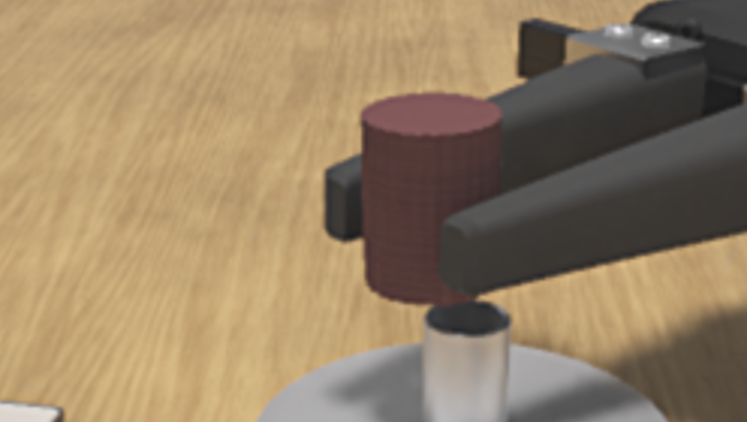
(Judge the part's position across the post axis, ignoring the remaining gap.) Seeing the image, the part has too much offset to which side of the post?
The left

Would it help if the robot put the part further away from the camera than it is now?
No

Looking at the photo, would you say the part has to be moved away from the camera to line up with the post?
No

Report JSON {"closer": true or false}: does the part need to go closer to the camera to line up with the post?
{"closer": true}
